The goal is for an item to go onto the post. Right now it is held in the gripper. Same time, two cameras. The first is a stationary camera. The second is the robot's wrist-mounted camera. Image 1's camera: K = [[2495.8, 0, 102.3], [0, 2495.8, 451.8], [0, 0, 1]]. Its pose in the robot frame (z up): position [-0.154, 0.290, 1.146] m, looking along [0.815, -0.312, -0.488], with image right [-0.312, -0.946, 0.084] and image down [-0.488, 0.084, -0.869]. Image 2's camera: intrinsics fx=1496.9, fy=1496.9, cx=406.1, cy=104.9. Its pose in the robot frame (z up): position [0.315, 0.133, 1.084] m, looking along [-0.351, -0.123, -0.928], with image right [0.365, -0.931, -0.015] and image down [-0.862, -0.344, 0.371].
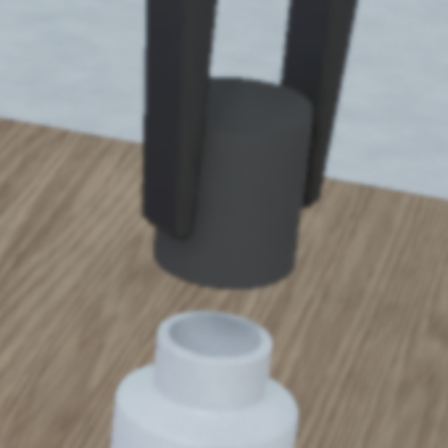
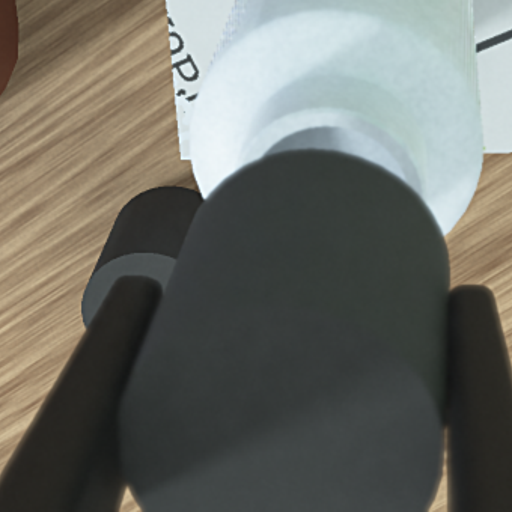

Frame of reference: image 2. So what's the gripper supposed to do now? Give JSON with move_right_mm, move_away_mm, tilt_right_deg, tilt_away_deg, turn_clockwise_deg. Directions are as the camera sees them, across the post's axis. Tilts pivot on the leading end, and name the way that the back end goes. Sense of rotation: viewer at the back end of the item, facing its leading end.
{"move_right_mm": 0.1, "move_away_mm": 0.0, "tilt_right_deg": 2, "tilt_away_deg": 0, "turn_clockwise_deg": 0}
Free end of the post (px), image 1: (215, 335)
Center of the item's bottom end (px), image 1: (223, 258)
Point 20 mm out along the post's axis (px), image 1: (226, 241)
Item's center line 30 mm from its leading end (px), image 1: (238, 112)
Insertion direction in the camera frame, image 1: [-0.08, 0.87, 0.49]
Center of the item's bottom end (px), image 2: (317, 269)
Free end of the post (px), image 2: (328, 200)
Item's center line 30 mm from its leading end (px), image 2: (282, 438)
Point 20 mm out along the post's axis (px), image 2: (315, 286)
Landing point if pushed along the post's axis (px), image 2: (327, 200)
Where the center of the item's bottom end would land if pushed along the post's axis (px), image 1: (214, 335)
